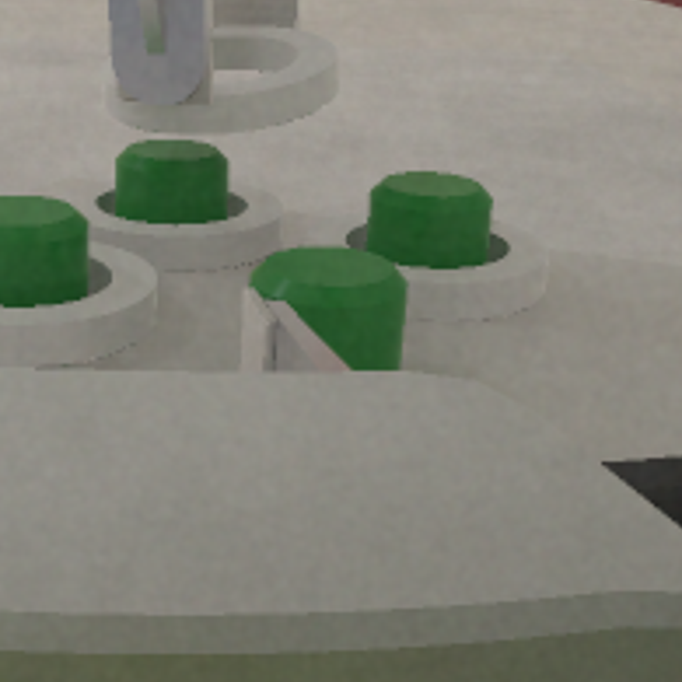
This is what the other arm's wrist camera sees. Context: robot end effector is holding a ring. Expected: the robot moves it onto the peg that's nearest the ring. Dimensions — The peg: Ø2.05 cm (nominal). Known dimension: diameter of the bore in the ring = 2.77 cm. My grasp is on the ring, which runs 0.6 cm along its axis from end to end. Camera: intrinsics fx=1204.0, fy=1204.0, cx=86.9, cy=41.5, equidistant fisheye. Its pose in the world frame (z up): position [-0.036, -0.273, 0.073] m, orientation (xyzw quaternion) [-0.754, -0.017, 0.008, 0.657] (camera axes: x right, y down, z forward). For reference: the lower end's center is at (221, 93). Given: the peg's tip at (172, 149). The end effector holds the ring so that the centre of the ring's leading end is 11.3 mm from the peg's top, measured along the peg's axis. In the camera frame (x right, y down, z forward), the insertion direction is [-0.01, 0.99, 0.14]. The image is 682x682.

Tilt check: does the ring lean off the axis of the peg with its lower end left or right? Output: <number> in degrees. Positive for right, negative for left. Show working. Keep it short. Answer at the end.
Lower end at (221, 93)
10 mm back along its center line: (216, 38)
If it were straight, that would be at (223, 36)
The difference has a component of 6.1 px left
At about 5.82 px/mm, that's 6.1 / 5.82 = 1.0 mm
Its upper end leans asin(1.0 / 10) = 6° that way, so its lower end points right
Answer: 6
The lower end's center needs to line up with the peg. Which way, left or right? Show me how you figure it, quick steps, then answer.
Lower end at (221, 93), peg at (172, 149)
Gap along the axis ≈ 11.3 mm
Pushed straight on, it lands at (219, 157)
Its miss has a component of 46.7 px right
Scale that way ≈ 5.64 px/mm
Offset = 46.7 / 5.64 = 8.3 mm
Answer: left
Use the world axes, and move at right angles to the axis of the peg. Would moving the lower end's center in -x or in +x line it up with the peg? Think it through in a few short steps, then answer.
Move right ≈ -8.3 mm, along [1.00, -0.06, 0.00]
Move away from the camera ≈ 5.6 mm, along [0.06, 1.00, 0.00]
x: -8.3 × 1.0 + 5.6 × 0.06 = -8.0 mm
Answer: -x
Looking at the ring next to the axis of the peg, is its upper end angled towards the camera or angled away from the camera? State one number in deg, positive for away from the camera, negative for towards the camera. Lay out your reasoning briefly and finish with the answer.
If it were straight, the ring would be seen about 80° from end-on
It's seen about 72° from end-on
Its upper end leans 80 - 72 = 8° towards the camera, so its lower end points away from the camera
Answer: -8
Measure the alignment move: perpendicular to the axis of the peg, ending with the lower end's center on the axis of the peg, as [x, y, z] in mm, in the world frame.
[-7.9, 6.1, 0.0]
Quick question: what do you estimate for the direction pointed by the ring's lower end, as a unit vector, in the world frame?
[0.11, 0.13, -0.98]
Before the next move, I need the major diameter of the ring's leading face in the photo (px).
235 px
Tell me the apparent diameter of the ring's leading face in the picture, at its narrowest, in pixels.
75 px
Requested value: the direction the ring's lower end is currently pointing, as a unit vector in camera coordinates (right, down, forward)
[0.11, 0.96, 0.26]
